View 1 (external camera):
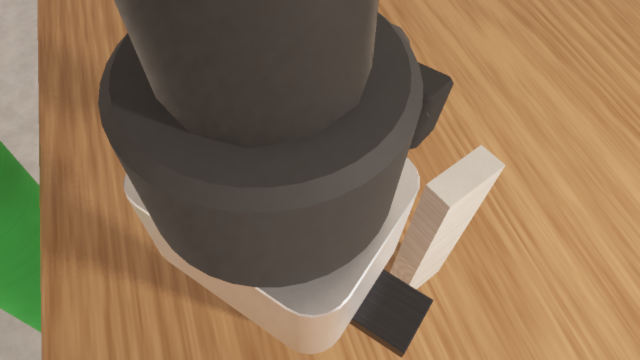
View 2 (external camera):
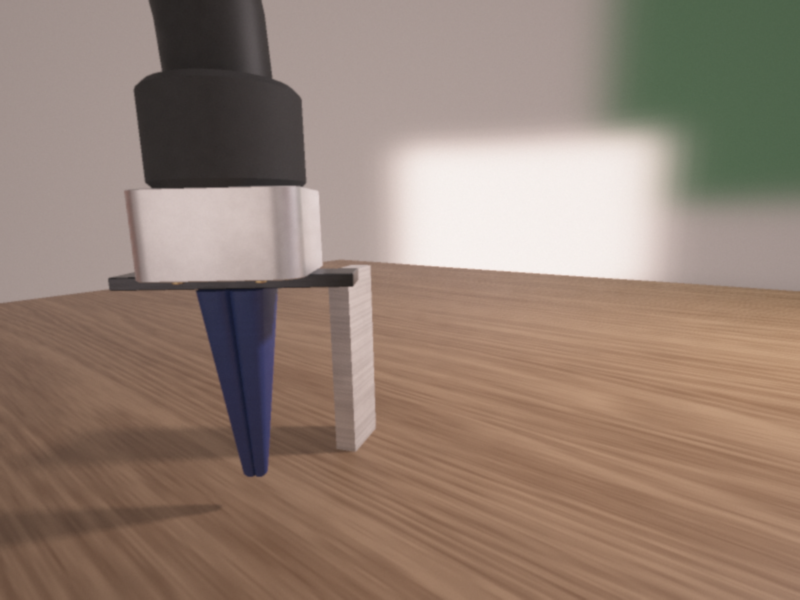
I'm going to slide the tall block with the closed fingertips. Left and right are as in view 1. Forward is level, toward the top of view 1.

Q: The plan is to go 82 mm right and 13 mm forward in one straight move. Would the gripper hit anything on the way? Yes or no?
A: Yes
